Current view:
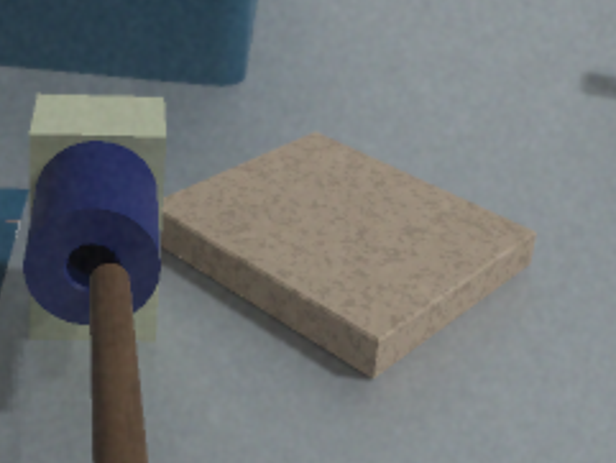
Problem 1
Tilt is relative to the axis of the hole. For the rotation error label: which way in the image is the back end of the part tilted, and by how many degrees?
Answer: Right, 2°
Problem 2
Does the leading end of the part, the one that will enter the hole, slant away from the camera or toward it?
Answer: away
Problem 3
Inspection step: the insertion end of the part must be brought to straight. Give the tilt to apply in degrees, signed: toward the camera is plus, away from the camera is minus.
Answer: 8°
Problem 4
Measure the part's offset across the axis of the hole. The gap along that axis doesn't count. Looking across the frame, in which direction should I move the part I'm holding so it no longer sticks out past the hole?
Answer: To the left.
